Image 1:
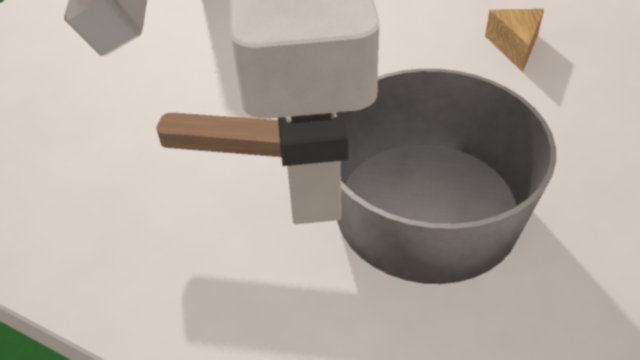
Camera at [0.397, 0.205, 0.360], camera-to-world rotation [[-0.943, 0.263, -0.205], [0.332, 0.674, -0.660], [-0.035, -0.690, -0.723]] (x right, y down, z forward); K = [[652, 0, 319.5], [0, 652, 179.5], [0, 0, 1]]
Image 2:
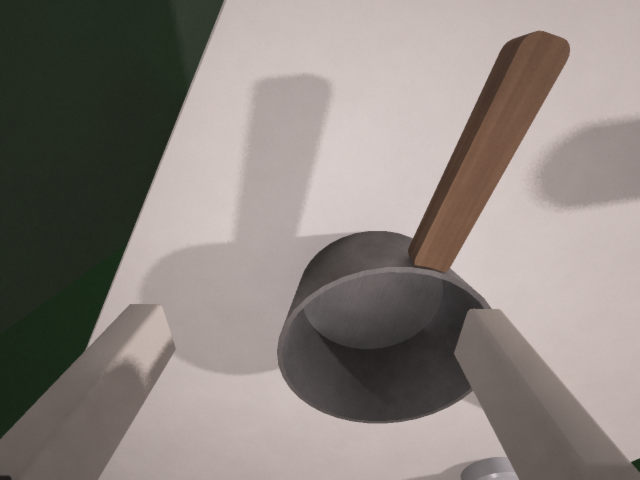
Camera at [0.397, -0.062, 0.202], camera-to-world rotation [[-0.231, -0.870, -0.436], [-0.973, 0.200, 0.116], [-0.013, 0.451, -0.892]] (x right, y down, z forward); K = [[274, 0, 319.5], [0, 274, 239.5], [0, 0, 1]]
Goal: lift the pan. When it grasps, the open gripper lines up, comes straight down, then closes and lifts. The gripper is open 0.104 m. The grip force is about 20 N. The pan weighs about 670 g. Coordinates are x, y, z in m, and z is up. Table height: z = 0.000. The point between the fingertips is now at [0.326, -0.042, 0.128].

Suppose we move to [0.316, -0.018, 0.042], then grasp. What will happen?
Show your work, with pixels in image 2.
Open fingertips: [209, 250] and [365, 252]
Their height above the table: 0.042 m
Way in: a finger hits the pan at [390, 266].
Answer: A finger hits the pan on the way in.
